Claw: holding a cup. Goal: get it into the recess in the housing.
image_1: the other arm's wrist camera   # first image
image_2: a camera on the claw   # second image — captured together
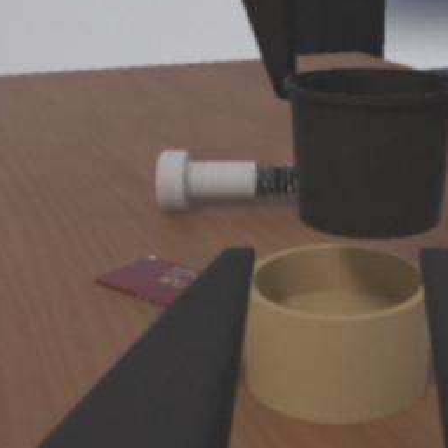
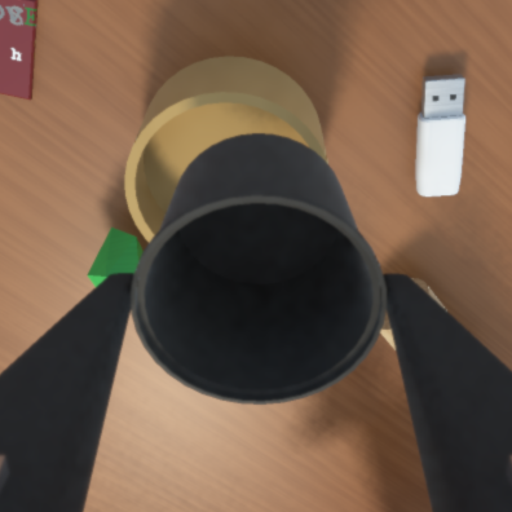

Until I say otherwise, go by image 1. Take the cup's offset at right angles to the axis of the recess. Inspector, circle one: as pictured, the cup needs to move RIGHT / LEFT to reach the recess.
Left

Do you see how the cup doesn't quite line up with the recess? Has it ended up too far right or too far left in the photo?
It's ended up too far right.

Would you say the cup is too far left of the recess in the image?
No

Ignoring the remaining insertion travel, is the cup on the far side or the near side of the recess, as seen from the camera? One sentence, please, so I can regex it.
It is on the far side.

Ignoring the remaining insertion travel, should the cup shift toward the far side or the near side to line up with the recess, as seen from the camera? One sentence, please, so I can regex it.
It should shift toward the near side.

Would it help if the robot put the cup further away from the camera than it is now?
No
